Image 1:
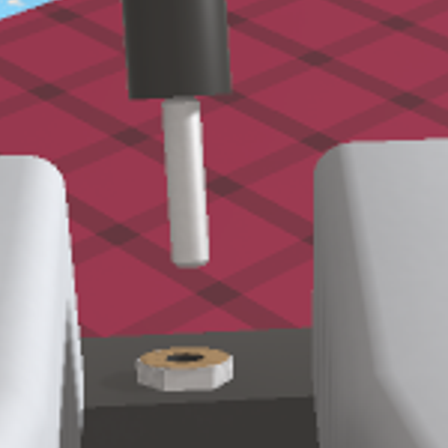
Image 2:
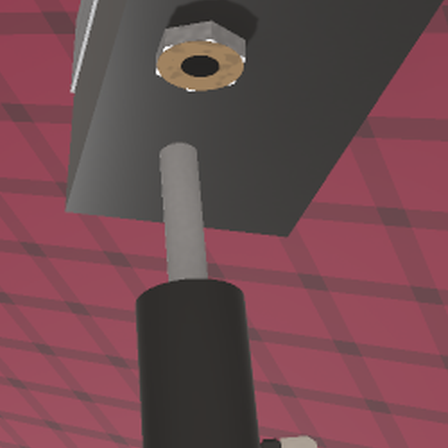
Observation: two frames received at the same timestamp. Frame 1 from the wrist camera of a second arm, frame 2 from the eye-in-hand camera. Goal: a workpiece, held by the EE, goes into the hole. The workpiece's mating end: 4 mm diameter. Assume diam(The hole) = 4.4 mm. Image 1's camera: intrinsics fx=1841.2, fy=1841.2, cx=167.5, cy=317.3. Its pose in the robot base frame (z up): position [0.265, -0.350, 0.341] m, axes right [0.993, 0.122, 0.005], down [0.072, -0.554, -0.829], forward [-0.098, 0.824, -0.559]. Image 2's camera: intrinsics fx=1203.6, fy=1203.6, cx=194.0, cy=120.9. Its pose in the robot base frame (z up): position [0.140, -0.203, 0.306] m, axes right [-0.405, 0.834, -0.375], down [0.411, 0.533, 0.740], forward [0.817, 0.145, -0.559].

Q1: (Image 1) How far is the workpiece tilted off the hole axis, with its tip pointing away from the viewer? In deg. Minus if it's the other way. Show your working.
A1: If it were straight, the workpiece would be seen about 79° from end-on
It's seen about 84° from end-on
Its rear end leans 84 - 79 = 5° away from the viewer, so its tip points toward the viewer
Final answer: -5
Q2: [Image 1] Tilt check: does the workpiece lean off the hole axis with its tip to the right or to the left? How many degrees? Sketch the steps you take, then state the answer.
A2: Tip at (191, 265)
20 mm back along its center line: (178, 77)
If it were straight, that would be at (186, 77)
The difference has a component of 7.4 px to the left
At about 9.52 px/mm, that's 7.4 / 9.52 = 0.8 mm
Its rear end leans asin(0.8 / 20) = 2° that way, so its tip points to the right
Final answer: 2° right
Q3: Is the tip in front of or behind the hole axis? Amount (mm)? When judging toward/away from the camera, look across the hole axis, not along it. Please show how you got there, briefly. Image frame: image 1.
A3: Image 1: tip at (191, 265), hole at (184, 358)
Image 2: tip at (177, 148), hole at (200, 66)
Let g be the gap along the axis, d the offset away from image 1's camera, and s the offset to the right in image 1
s ≈ 1.0 mm
In image 1 it looks 9.8 mm out along the axis: 0.97 g + 0.23 d = 9.8
In image 2 it looks -2.3 mm across the axis (right is positive): 0.95 d - 0.3 s = -2.3
Solving: g = 10.6 mm, d = -2.1 mm
Final answer: 2.1 mm in front
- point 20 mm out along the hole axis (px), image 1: (179, 176)
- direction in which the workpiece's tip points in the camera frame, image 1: [0.07, 0.99, 0.13]
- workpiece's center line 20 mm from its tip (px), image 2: (191, 320)
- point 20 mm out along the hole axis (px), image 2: (198, 225)
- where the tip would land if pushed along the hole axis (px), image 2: (179, 67)
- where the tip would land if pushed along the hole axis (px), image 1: (193, 362)
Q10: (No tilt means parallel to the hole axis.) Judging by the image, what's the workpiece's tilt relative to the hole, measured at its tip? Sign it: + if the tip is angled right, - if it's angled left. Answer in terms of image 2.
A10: -5°
